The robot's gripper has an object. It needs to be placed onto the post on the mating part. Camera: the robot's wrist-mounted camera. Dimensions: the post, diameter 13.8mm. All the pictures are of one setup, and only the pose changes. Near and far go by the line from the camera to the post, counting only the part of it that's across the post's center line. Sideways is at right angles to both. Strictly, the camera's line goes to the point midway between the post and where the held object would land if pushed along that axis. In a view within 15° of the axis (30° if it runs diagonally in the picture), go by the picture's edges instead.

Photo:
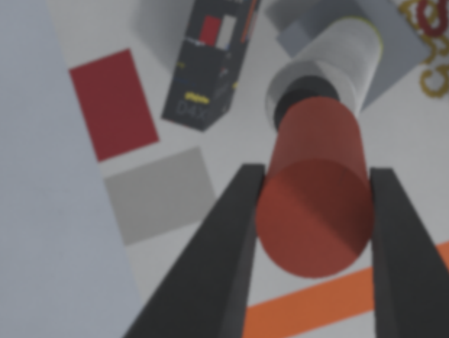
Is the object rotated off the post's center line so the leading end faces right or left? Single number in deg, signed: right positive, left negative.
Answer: -6.1
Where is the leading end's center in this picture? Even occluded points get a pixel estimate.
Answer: [319, 138]

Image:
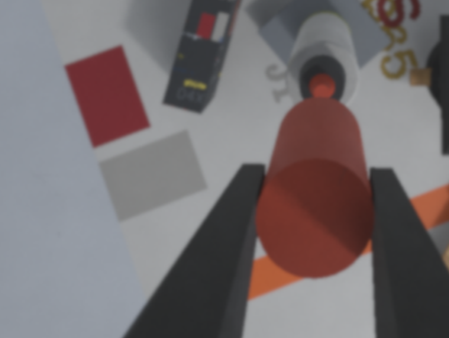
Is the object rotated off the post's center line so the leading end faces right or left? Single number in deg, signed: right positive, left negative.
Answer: 0.0
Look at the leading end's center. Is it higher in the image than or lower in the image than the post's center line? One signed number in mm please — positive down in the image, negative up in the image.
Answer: 0
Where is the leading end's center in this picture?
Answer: [319, 138]

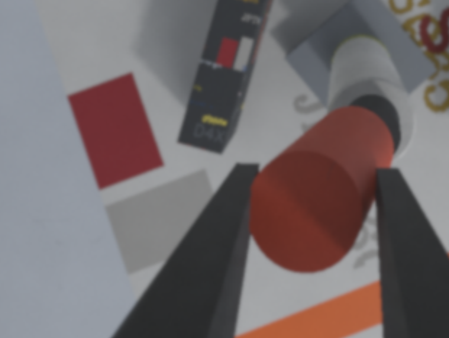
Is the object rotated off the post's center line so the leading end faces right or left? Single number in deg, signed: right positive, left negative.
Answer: 9.8
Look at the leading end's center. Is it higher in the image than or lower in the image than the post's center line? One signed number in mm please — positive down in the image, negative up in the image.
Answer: -2
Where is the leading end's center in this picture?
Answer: [352, 148]

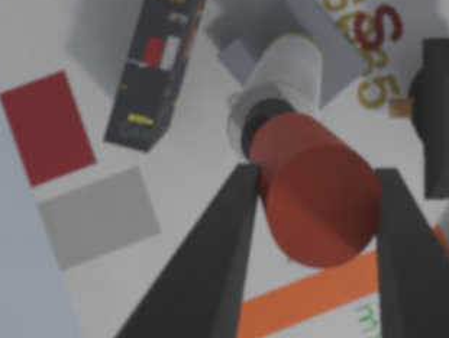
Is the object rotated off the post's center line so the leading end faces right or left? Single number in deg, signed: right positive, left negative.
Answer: -7.3
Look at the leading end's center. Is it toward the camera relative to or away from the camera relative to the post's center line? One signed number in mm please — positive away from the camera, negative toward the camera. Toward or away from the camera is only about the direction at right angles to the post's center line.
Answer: -3
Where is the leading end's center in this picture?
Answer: [292, 155]

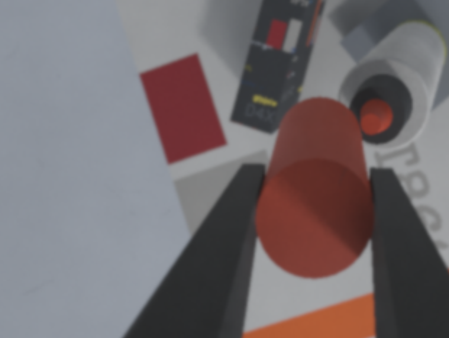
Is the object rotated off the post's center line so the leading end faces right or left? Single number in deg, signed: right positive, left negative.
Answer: -11.2
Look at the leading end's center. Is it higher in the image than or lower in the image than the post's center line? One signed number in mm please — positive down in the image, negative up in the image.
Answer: 2
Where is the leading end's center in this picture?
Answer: [319, 138]

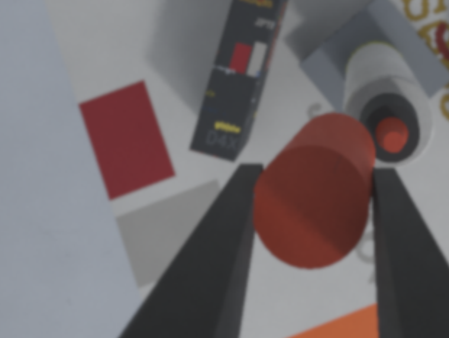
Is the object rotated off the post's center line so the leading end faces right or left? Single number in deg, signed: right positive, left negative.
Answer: 2.7
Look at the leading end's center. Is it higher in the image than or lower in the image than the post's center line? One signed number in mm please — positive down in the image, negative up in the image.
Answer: 2
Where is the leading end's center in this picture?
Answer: [333, 155]

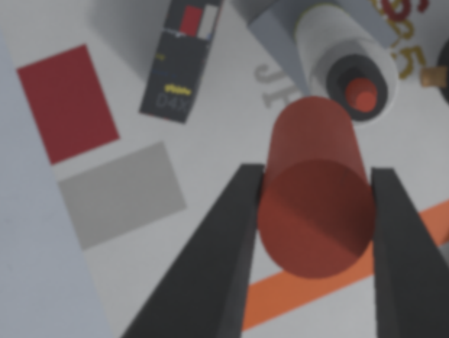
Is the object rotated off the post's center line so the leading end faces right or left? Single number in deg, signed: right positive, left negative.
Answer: 2.6
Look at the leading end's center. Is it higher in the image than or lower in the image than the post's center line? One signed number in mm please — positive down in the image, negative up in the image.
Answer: 5
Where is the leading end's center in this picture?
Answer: [313, 137]

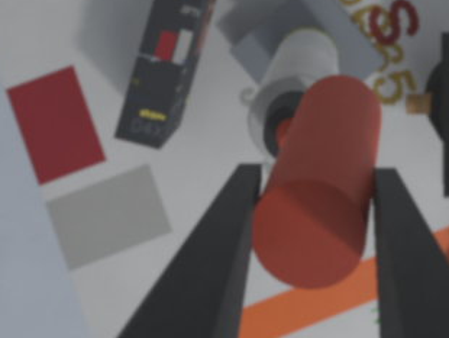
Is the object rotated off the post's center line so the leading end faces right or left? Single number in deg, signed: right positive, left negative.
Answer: 7.0
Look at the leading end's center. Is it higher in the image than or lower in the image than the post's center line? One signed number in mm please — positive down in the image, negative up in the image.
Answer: -7
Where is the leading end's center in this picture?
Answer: [340, 114]
